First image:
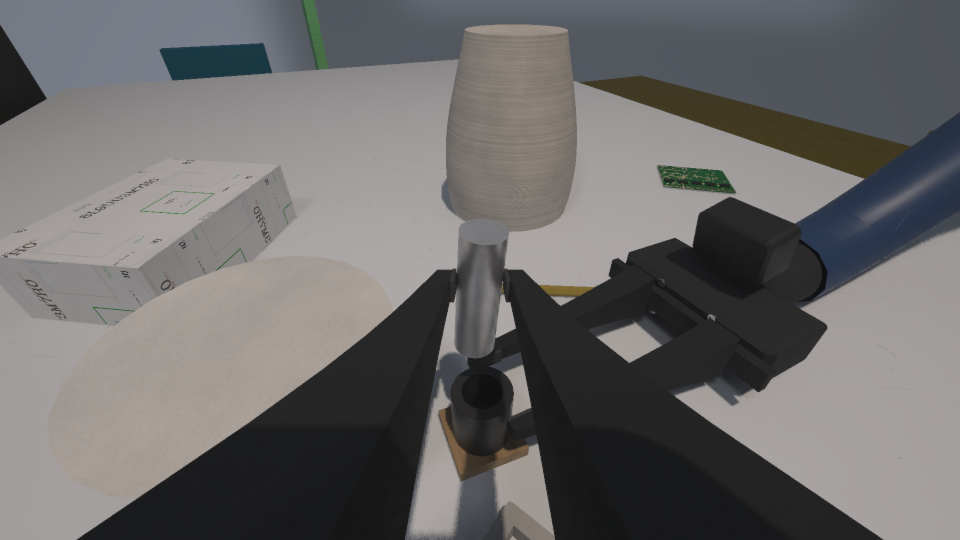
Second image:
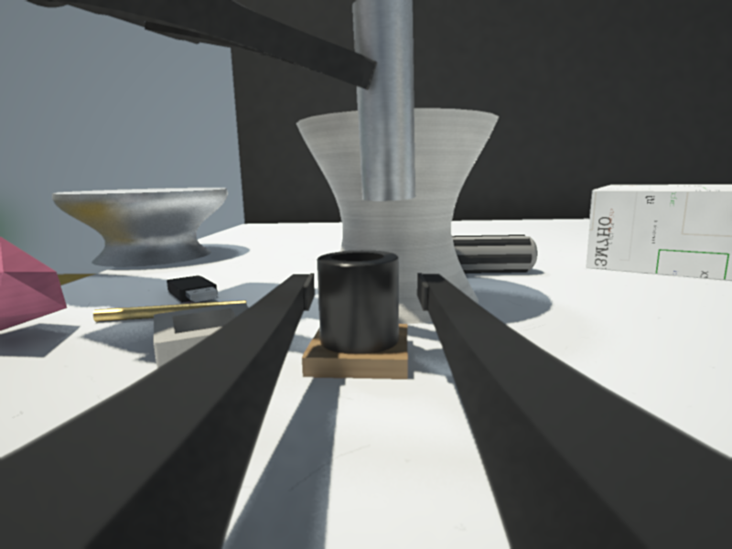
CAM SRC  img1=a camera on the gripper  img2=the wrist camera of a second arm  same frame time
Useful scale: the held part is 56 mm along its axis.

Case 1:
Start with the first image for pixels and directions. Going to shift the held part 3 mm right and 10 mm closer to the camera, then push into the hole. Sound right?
No. Swing the held part's top 3.9° left, pivoting on its tip. Then make that move, and guide it straight in.
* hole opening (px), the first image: (482, 390)
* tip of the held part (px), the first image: (474, 342)
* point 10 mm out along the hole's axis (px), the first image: (482, 376)
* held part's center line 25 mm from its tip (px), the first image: (478, 298)
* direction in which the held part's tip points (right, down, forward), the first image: [-0.07, 0.80, 0.60]
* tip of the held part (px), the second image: (388, 197)
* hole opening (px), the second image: (357, 256)
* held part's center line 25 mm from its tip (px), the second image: (386, 116)
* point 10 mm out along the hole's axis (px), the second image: (356, 227)
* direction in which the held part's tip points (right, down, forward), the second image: [0.05, 0.96, 0.28]
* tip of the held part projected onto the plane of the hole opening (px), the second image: (389, 256)
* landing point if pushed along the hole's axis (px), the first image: (474, 371)

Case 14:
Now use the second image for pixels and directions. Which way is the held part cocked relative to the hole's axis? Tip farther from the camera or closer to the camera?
farther

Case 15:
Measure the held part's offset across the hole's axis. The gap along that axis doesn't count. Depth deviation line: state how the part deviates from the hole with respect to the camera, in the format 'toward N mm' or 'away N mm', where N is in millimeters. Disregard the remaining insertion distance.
toward 1 mm

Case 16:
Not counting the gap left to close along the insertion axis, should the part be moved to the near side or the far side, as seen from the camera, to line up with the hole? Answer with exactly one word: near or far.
far
